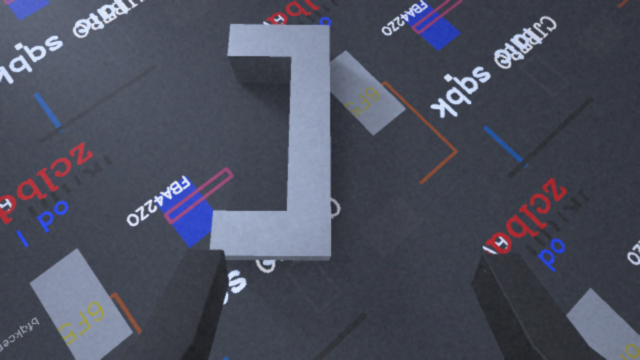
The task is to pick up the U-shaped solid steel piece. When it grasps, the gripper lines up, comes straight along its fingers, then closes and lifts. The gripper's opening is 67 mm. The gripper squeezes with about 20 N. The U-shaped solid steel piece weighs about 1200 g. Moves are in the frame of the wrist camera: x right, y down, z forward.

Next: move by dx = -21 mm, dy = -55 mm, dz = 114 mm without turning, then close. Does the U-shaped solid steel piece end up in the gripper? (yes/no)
yes

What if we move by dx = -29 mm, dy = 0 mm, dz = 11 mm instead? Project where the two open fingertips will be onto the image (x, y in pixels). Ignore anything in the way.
(140, 257) and (363, 260)

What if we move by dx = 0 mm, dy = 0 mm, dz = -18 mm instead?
(205, 286) and (511, 290)

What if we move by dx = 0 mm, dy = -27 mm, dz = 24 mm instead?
(245, 168) and (445, 171)

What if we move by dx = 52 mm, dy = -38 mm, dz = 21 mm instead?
(403, 134) and (606, 137)
